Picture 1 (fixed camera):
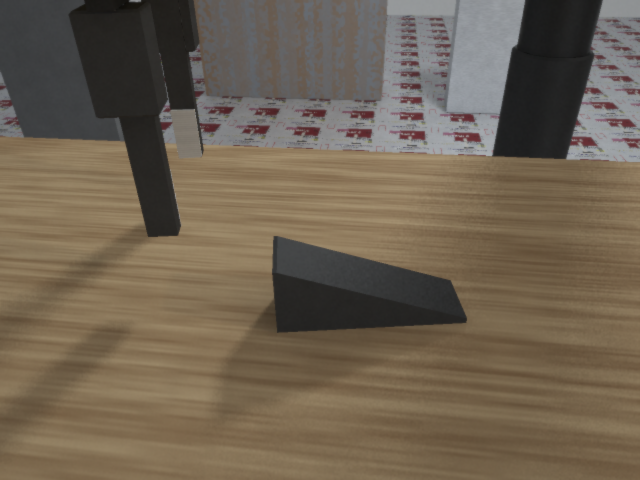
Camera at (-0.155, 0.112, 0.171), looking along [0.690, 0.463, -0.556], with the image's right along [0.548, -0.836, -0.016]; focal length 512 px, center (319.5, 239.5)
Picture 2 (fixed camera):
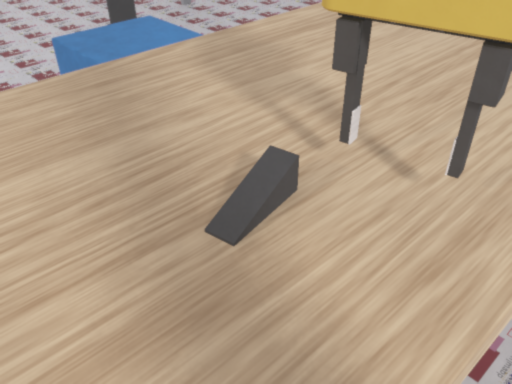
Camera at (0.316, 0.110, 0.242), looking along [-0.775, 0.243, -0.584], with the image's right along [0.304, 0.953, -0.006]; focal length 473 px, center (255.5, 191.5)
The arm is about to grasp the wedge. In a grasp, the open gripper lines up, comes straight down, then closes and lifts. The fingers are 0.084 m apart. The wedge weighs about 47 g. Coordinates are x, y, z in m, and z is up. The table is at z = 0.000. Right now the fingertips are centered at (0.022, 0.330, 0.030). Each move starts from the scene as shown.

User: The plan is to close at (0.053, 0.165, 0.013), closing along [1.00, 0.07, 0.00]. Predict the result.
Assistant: The fingers miss it, and close on air.

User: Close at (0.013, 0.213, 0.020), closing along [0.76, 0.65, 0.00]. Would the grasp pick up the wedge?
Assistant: Yes

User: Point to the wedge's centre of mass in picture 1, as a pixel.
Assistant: (343, 289)

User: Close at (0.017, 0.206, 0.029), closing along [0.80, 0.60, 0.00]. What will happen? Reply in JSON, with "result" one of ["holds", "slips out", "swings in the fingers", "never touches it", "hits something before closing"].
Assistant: {"result": "never touches it"}

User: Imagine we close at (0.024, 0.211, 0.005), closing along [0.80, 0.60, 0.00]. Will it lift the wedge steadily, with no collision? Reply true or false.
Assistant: true

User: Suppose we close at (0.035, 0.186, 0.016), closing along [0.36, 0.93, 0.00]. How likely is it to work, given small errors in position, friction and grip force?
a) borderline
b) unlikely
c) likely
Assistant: b

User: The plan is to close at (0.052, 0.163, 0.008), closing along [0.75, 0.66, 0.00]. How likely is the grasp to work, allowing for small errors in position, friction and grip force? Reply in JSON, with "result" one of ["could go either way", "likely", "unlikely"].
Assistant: {"result": "unlikely"}

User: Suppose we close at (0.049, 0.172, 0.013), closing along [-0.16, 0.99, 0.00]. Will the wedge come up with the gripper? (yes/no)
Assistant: no

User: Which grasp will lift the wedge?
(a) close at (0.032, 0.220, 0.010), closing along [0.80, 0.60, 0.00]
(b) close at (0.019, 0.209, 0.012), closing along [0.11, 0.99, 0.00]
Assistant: (a)

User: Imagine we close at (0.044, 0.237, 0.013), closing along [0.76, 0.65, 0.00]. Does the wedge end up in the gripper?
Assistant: No

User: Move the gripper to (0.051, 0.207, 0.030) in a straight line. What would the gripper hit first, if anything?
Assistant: The wedge

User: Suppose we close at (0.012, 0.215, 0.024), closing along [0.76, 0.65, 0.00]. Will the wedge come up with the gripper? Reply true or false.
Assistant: true

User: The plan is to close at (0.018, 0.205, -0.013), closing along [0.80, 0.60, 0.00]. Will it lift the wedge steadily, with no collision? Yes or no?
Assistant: No

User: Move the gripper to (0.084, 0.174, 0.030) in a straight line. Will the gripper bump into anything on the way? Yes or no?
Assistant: Yes
